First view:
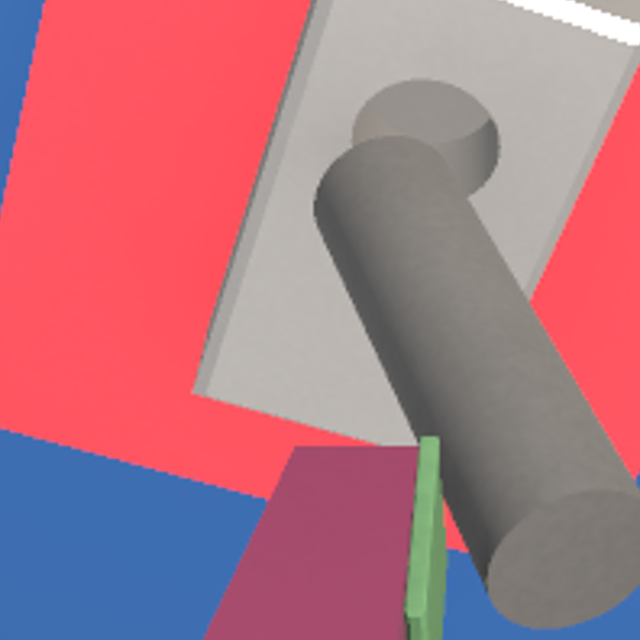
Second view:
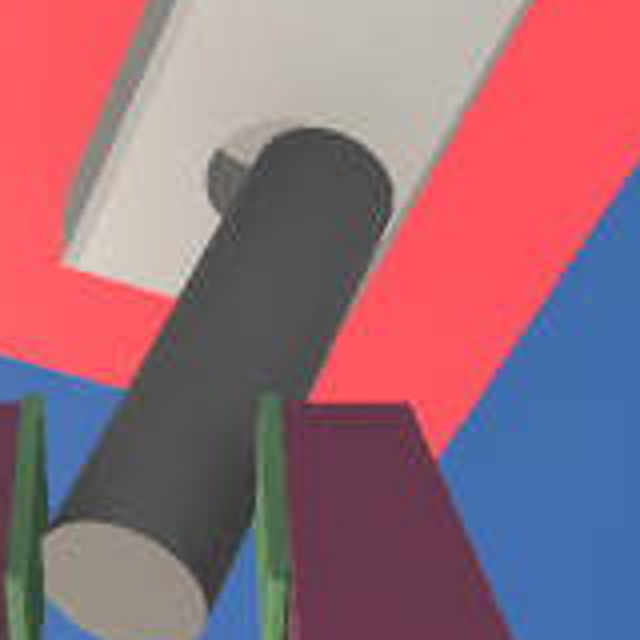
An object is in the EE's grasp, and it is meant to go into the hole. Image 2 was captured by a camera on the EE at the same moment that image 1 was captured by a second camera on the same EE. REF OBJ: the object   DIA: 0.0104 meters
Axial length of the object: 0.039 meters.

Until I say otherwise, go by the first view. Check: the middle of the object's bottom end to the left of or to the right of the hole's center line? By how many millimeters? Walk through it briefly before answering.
Tip at (384, 199), hole at (425, 144)
Gap along the axis ≈ 4.0 mm
Pushed straight in, it lands at (388, 169)
Its miss has a component of 33.7 px left
Scale that way ≈ 13.76 px/mm
Offset = 33.7 / 13.76 = 2.4 mm
=> 2.4 mm left

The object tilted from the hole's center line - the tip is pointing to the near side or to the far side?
far side

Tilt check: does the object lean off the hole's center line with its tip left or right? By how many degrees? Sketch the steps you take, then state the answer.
Tip at (384, 199)
30 mm back along its center line: (521, 459)
If it were straight, that would be at (346, 485)
The difference has a component of 170.5 px right
At about 16.79 px/mm, that's 170.5 / 16.79 = 10.2 mm
Its tail end leans asin(10.2 / 30) = 20° that way, so its tip points left
=> 20° left

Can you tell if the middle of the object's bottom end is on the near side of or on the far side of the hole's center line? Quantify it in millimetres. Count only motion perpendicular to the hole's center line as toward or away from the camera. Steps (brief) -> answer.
The first view: tip at (384, 199), hole at (425, 144)
The second view: tip at (323, 189), hole at (279, 180)
Let g be the gap along the axis, d the offset away from the first view's camera, and s the offset to the right in the first view
s ≈ -2.4 mm
In the first view it looks 4.2 mm out along the axis: 0.54 g + 0.84 d + 0.01 s = 4.2
In the second view it looks 0.9 mm out along the axis: 0.59 g - 0.78 d - 0.2 s = 0.9
Solving: g = 4.0 mm, d = 2.5 mm
=> 2.5 mm to the far side

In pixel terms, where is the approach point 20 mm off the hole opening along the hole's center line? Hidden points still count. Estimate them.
(407, 312)

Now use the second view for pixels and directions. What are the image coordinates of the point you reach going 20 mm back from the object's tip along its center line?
(231, 370)

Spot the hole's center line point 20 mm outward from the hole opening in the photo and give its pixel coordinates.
(292, 363)

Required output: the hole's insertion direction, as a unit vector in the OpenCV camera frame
[0.00, -0.68, 0.73]

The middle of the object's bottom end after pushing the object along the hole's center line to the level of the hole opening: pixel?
(320, 156)
